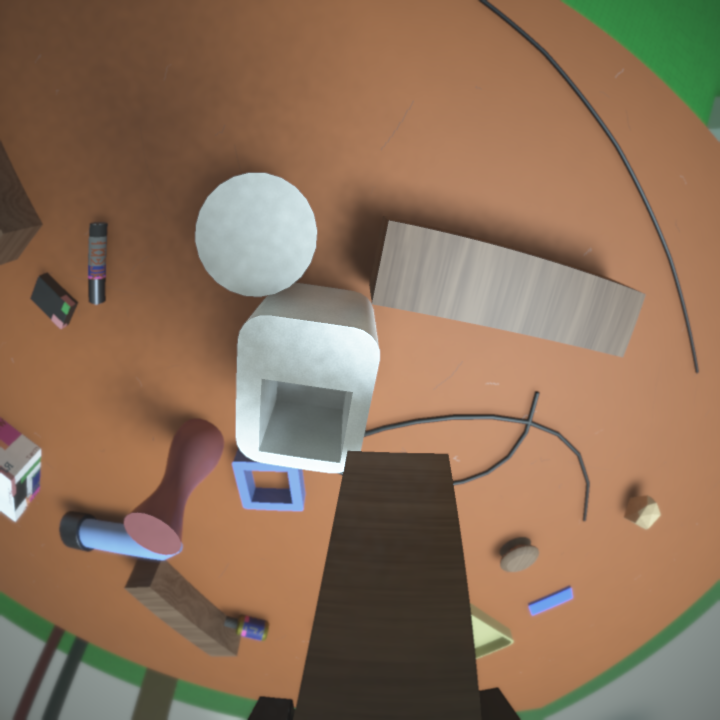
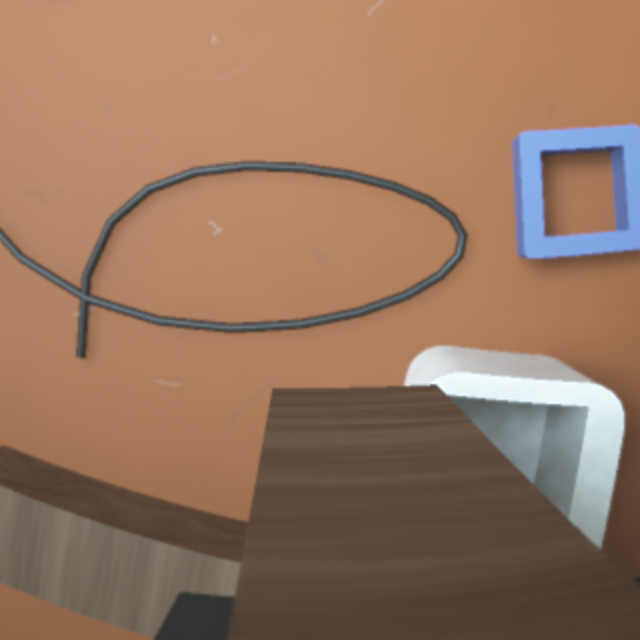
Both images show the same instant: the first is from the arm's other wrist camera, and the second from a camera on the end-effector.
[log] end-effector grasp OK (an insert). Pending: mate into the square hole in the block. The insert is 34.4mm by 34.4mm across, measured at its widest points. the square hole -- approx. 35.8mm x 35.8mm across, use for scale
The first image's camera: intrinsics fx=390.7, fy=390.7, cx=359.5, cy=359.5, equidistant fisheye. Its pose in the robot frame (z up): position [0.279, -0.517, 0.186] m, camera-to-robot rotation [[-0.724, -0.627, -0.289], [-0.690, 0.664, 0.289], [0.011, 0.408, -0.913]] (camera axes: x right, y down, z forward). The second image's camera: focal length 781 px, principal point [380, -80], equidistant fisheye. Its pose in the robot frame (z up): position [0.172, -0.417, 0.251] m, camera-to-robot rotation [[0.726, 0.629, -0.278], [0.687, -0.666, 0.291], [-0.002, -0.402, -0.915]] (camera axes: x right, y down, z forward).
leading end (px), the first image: [396, 490]
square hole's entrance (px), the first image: [302, 423]
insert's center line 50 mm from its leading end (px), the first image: [392, 608]
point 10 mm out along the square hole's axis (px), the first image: [299, 438]
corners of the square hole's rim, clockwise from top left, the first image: [261, 378], [352, 392], [340, 463], [258, 451]
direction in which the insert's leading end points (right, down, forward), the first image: [0.09, -0.39, 0.92]
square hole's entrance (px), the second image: [507, 467]
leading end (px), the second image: [356, 461]
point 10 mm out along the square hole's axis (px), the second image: [514, 478]
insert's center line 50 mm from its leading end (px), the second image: [380, 550]
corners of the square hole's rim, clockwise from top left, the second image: [447, 394], [589, 406], [565, 533], [424, 523]
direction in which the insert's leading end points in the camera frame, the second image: [-0.10, 0.38, 0.92]
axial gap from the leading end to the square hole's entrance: 27.8 mm
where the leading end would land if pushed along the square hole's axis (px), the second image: [360, 432]
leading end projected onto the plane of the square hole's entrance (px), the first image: [390, 444]

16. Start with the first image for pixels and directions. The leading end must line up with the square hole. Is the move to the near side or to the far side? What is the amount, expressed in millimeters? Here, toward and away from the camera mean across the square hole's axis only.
near side, 9.3 mm

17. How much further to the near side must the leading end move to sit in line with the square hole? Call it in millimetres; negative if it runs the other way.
9.3

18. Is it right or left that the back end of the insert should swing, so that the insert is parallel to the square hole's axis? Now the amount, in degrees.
right, 6°

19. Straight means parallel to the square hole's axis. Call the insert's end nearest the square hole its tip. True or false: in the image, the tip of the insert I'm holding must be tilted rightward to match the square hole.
False

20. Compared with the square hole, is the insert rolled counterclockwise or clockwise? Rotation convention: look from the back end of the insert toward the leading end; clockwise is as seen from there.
counterclockwise

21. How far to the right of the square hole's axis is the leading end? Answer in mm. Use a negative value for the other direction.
36.4

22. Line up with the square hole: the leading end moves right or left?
left

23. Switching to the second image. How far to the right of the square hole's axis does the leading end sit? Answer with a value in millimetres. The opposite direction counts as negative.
-32.6

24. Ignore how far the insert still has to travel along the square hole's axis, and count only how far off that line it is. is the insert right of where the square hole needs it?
no
